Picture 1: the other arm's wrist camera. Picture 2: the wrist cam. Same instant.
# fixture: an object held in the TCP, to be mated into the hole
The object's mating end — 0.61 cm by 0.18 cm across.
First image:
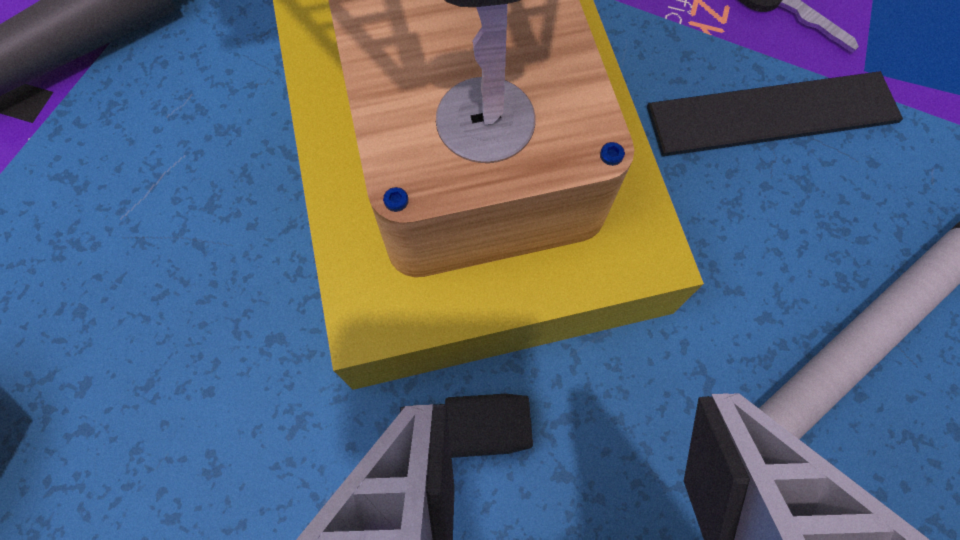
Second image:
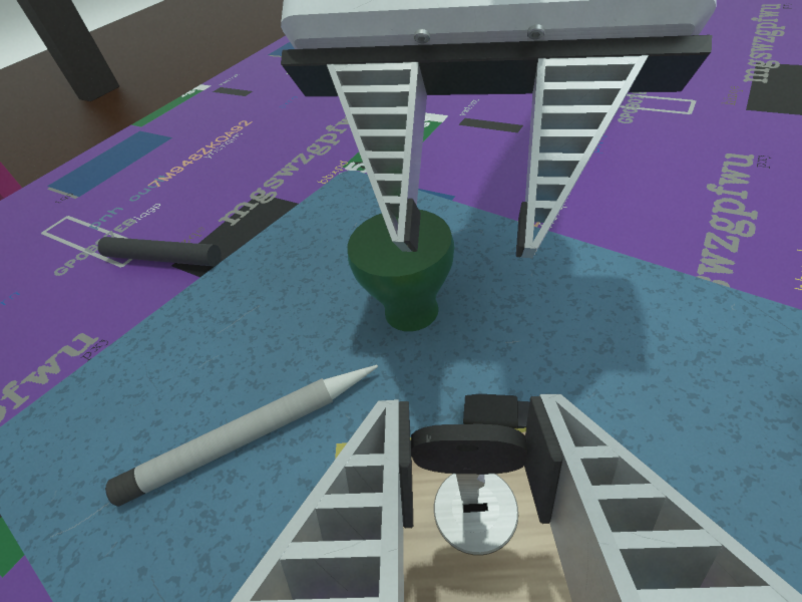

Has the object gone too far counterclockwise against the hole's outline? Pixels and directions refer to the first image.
No
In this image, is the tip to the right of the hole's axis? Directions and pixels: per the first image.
yes
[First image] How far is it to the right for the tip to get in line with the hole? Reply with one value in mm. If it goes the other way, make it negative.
-0.6
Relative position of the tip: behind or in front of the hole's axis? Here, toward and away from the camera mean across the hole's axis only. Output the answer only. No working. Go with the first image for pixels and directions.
in front
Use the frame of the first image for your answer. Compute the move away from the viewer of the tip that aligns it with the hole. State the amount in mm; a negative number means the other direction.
1.6
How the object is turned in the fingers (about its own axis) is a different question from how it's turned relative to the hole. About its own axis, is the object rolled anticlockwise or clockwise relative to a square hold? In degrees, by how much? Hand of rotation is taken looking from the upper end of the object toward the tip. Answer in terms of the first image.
clockwise, 4°
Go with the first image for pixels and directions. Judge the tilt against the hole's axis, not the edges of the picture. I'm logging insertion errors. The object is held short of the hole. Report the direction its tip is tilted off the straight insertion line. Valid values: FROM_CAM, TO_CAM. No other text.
TO_CAM
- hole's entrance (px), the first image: (485, 116)
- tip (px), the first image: (488, 120)
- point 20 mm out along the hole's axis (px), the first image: (487, 54)
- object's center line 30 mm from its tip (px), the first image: (489, 1)
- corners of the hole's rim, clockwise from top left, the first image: (470, 115), (498, 109), (501, 117), (472, 123)
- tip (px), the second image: (473, 500)
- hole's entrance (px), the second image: (475, 507)
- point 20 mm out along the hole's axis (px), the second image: (473, 475)
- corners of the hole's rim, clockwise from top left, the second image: (462, 504), (487, 502), (488, 511), (463, 513)
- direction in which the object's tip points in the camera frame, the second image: [0.15, 0.57, 0.81]
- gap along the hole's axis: 0.8 mm
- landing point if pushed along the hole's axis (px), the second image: (473, 501)
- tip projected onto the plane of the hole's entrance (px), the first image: (488, 123)
